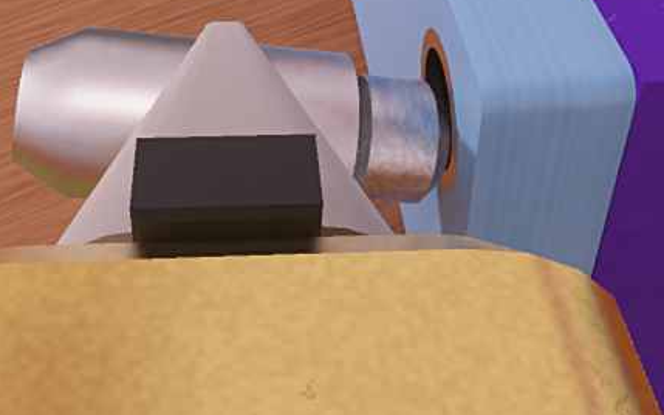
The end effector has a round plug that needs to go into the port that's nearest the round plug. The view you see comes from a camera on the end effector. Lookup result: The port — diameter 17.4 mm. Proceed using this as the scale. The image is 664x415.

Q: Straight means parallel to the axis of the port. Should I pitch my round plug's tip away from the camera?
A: No.
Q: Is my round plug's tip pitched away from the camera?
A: Yes.
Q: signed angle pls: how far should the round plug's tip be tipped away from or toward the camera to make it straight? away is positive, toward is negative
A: -10°
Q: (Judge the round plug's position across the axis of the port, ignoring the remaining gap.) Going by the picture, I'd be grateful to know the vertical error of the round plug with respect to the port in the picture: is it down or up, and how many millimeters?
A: Down, 4.7 mm
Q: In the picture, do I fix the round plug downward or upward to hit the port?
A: Fix it upward in the picture.
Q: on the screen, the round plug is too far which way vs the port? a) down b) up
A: a
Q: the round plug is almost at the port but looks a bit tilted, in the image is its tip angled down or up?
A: its tip is angled down.
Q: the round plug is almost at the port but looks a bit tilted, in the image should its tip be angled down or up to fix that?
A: its tip should be angled up.
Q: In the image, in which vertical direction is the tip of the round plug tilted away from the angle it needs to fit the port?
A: Down
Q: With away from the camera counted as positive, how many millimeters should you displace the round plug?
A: 2.3 mm
